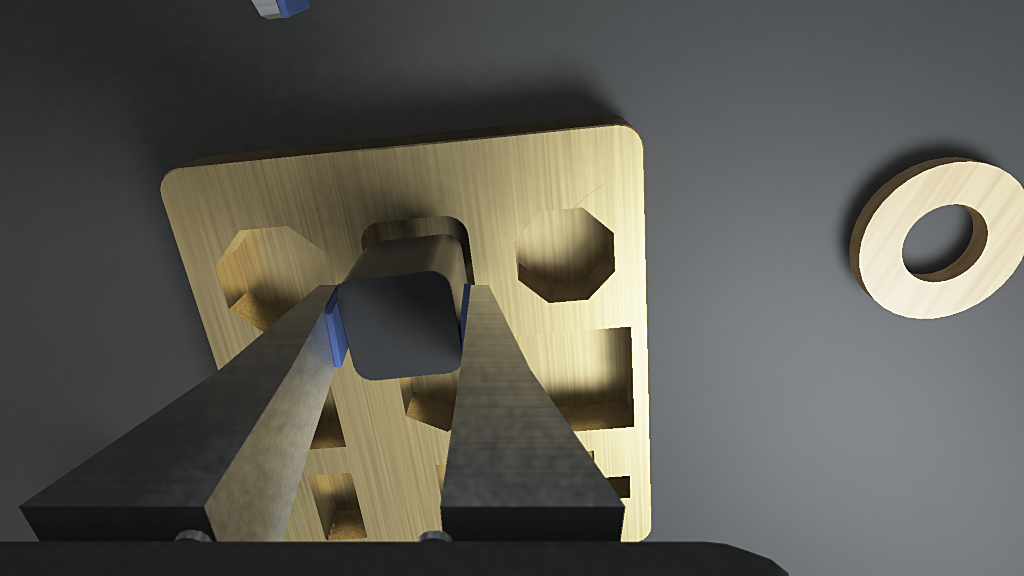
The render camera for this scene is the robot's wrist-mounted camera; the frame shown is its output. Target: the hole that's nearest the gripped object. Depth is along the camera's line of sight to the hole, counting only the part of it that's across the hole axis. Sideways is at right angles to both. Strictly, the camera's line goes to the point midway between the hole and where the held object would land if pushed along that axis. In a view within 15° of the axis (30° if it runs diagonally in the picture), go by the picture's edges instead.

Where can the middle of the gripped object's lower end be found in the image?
(418, 283)
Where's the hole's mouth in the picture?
(419, 270)
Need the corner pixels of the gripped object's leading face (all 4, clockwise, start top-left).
(359, 243), (459, 231), (474, 322), (380, 332)
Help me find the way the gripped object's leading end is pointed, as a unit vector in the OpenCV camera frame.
[0.02, -0.39, 0.92]
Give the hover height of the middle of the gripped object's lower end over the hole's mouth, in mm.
4.5
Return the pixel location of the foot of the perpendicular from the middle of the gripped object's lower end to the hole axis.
(417, 275)
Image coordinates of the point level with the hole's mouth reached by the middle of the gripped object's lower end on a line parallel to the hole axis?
(420, 278)
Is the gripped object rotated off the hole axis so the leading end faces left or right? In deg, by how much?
0°
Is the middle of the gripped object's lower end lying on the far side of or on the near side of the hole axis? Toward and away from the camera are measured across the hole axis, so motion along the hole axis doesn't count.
Far side
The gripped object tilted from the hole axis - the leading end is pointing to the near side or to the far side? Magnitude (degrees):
0°
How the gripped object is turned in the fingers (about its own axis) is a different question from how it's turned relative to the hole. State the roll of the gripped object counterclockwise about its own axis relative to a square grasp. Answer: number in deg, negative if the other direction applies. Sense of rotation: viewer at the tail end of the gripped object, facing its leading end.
7
